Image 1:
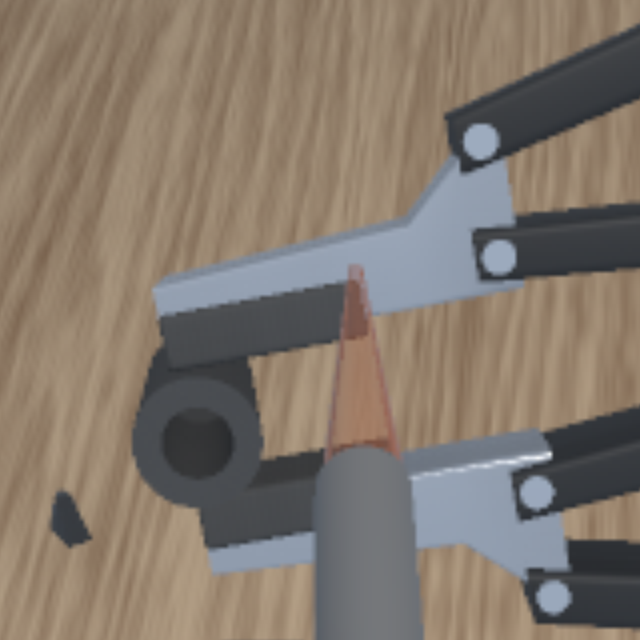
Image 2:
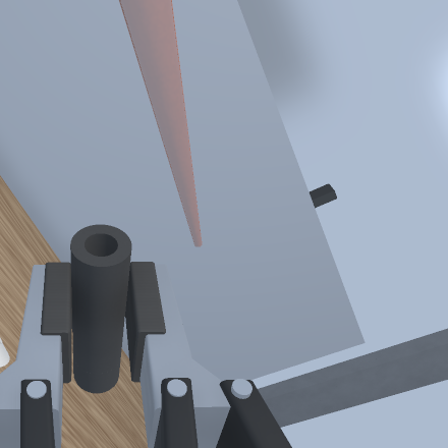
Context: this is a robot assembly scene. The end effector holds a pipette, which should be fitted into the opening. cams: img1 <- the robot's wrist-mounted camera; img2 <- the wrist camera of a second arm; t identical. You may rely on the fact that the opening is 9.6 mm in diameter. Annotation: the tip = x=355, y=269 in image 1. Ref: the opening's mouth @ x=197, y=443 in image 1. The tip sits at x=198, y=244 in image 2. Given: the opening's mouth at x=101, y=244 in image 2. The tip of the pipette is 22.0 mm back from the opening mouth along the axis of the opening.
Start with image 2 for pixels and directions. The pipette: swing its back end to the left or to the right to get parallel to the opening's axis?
Right
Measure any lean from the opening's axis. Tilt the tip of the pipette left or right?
Left
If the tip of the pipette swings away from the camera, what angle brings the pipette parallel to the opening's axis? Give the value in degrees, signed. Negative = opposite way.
+3
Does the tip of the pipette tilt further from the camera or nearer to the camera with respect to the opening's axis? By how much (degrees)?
Nearer, 3 deg
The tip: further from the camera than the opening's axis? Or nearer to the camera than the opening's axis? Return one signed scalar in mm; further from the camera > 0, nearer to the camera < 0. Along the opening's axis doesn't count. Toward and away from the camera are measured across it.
-20
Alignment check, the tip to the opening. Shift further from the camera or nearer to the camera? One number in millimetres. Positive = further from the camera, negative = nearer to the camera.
+20
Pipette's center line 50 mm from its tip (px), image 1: x=363, y=470
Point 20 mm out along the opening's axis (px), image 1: x=196, y=468
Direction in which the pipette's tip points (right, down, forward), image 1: [-0.02, -0.57, 0.82]
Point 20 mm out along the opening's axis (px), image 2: x=103, y=187
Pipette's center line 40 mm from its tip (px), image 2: x=159, y=64
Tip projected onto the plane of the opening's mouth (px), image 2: x=183, y=308
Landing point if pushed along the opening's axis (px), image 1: x=343, y=258
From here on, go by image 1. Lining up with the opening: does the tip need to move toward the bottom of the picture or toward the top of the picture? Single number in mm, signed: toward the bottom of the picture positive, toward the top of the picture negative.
+24
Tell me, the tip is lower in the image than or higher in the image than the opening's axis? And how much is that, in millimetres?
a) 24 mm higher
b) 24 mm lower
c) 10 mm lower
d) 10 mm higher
a
